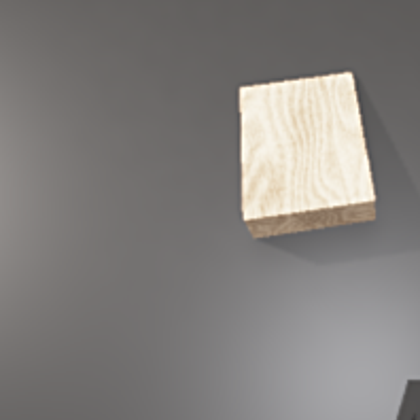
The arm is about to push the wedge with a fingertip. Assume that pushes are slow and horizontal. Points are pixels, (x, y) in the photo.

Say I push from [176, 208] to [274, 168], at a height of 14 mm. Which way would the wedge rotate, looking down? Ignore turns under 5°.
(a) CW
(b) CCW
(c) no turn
c

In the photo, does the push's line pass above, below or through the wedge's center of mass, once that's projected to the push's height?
Through it

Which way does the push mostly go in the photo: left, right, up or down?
right
